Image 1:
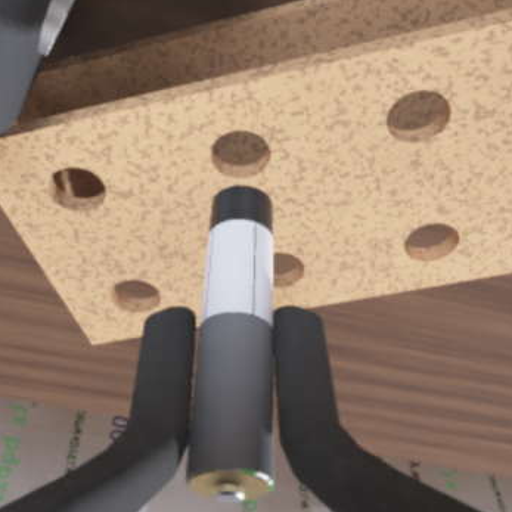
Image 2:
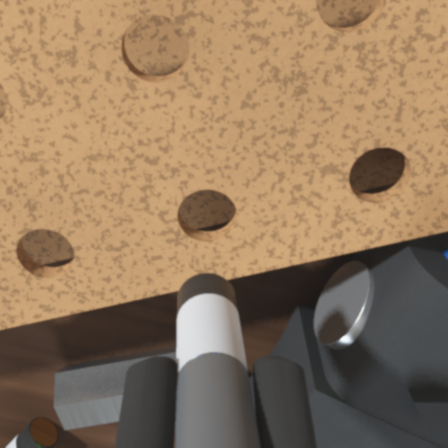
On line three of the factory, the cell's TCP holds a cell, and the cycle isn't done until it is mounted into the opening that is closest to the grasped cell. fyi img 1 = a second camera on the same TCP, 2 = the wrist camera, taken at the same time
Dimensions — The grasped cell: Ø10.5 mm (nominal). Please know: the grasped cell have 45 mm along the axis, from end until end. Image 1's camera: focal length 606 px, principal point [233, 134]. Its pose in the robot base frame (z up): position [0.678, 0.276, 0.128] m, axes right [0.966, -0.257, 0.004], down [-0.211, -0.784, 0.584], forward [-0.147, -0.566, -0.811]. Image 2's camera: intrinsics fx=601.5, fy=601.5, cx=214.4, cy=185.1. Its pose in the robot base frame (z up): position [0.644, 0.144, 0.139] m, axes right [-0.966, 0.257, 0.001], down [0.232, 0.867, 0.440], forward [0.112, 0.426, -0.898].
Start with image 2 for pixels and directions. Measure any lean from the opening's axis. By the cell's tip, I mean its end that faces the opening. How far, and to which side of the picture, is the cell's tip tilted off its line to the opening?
3° to the left
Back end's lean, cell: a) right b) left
a
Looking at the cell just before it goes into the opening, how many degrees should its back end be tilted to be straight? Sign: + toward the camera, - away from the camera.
-7°
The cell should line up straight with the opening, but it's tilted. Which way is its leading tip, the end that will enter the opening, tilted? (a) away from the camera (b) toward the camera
a
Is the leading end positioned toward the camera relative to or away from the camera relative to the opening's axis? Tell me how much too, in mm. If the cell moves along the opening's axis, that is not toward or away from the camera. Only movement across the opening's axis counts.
Away, 5.3 mm
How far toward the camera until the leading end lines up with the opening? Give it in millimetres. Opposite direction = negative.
+5.3
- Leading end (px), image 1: [242, 204]
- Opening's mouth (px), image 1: [240, 155]
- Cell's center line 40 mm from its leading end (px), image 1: [230, 451]
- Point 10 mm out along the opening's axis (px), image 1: [241, 187]
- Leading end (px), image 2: [206, 297]
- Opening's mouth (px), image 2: [207, 216]
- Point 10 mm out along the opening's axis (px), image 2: [206, 241]
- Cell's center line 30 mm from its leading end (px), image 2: [215, 412]
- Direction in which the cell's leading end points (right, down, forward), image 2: [-0.05, -0.34, 0.94]
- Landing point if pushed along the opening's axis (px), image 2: [207, 238]
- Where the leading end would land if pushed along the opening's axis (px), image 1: [240, 134]
